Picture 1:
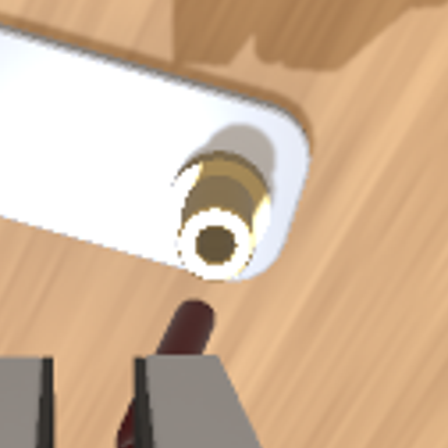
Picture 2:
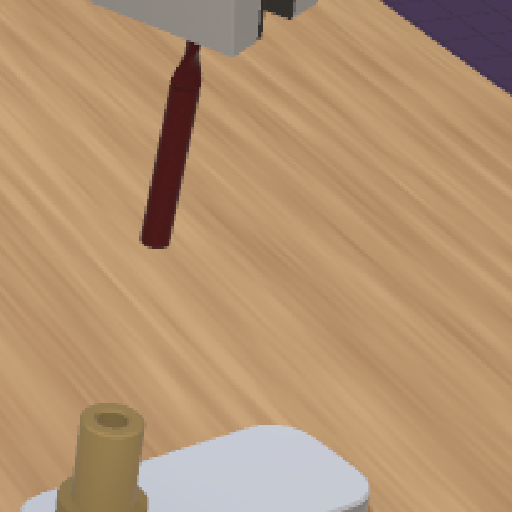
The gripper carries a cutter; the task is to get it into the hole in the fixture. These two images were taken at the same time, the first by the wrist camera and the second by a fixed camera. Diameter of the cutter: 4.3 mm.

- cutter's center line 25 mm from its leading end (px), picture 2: x=186, y=81
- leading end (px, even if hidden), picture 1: x=195, y=317
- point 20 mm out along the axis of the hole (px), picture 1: x=210, y=302
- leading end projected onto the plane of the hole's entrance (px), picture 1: x=205, y=226

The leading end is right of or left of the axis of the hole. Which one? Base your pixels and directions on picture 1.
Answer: left

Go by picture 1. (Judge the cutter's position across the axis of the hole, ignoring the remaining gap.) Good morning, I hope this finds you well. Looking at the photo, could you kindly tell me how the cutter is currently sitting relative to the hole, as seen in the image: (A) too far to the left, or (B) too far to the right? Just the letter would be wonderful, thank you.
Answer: A

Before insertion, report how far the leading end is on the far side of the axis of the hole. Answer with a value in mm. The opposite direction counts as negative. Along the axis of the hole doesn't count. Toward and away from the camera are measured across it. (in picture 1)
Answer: -2.2

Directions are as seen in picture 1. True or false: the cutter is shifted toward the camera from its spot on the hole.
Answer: True

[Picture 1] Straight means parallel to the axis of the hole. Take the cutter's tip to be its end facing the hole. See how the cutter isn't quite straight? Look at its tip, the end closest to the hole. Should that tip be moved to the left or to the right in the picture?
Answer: Left

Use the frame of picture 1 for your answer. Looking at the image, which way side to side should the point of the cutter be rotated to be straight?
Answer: Left
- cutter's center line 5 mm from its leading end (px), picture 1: x=187, y=335
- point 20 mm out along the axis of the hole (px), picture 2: x=127, y=304
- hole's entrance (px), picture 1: x=215, y=245
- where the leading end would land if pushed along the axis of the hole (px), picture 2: x=130, y=421
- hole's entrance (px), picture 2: x=112, y=418
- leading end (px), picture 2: x=154, y=244

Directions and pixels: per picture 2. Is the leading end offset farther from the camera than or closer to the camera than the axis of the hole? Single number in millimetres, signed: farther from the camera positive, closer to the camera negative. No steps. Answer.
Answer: -0.2
